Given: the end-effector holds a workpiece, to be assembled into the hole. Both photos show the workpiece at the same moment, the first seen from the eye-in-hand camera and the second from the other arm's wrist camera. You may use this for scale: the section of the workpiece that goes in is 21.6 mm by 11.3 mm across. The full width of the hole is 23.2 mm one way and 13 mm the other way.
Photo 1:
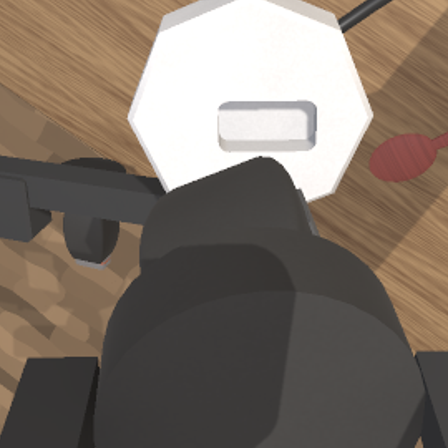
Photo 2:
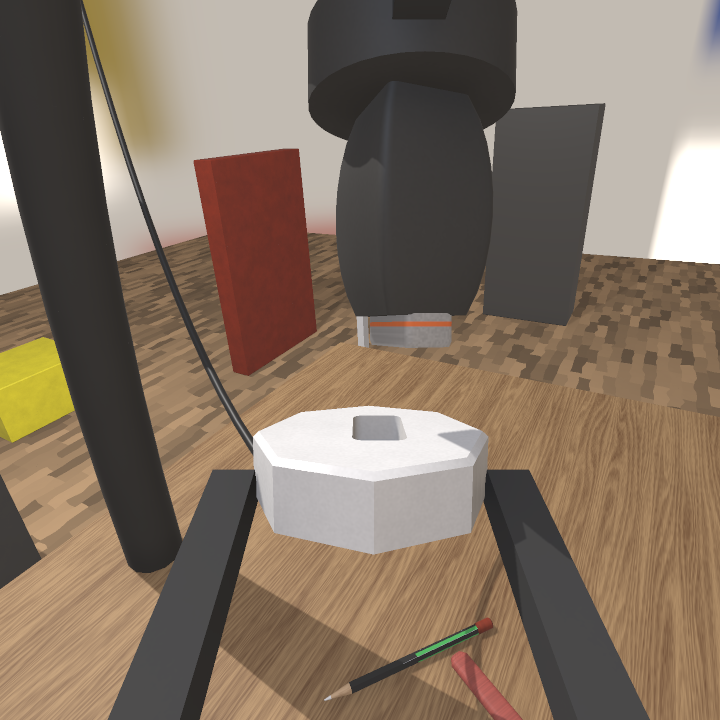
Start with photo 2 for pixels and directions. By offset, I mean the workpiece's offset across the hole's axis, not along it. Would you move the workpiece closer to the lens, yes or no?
No
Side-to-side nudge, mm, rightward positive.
-7 mm
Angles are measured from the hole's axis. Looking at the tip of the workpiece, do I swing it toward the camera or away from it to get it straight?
Away
